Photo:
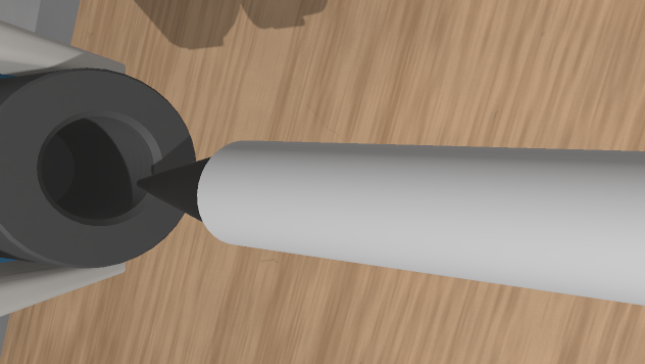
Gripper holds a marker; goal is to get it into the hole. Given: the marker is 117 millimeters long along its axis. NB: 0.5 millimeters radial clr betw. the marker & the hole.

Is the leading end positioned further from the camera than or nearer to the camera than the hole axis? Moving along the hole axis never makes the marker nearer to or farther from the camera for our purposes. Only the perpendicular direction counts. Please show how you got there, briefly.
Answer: Leading end at (141, 183), hole at (106, 168)
Gap along the axis ≈ 0.9 mm
Pushed straight in, it lands at (137, 183)
Its miss has a component of 32.2 px further from the camera
Scale that way ≈ 7.03 px/mm
Offset = 32.2 / 7.03 = 4.6 mm
=> Further
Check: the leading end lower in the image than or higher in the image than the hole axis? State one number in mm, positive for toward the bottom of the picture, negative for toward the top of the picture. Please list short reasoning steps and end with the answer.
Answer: Leading end at (141, 183), hole at (106, 168)
Gap along the axis ≈ 0.9 mm
Pushed straight in, it lands at (137, 183)
Its miss has a component of 15.1 px toward the bottom of the picture
Scale that way ≈ 6.68 px/mm
Offset = 15.1 / 6.68 = 2.3 mm
=> 2.3
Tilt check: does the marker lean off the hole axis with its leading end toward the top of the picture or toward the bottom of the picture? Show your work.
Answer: Leading end at (141, 183)
50 mm back along its center line: (414, 207)
If it were straight, that would be at (414, 188)
The difference has a component of 18.6 px toward the bottom of the picture
At about 8.88 px/mm, that's 18.6 / 8.88 = 2.1 mm
Its back end leans asin(2.1 / 50) = 2° that way, so its leading end points toward the top of the picture
=> Up
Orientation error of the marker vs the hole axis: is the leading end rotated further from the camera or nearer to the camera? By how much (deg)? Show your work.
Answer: Leading end at (141, 183)
50 mm back along its center line: (414, 207)
If it were straight, that would be at (414, 188)
The difference has a component of 0.7 px further from the camera
At about 5.01 px/mm, that's 0.7 / 5.01 = 0.1 mm
Its back end leans asin(0.1 / 50) = 0° that way
=> 0 deg
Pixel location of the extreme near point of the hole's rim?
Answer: (44, 166)
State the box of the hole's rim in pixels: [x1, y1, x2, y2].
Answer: [45, 116, 157, 219]
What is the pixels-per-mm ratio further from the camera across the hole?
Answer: 7.4
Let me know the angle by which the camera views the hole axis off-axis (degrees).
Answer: 29
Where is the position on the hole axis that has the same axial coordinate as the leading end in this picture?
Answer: (109, 168)
